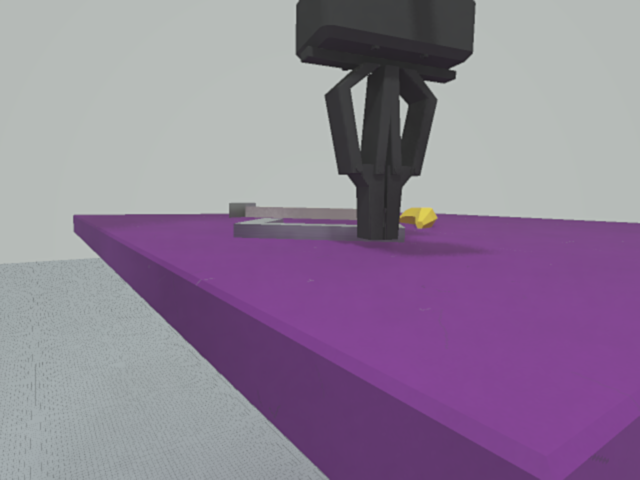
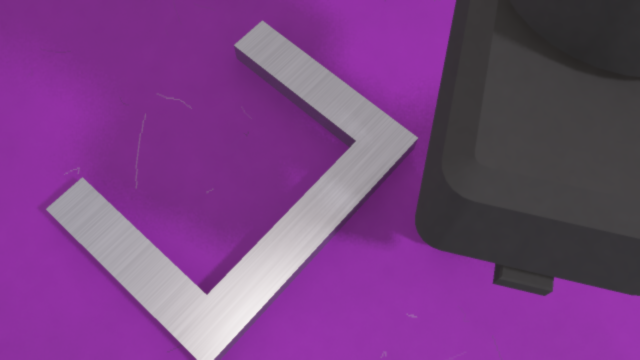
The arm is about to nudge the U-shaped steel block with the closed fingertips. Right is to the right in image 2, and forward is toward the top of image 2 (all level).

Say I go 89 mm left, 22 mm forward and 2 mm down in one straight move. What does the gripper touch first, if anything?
The U-shaped steel block
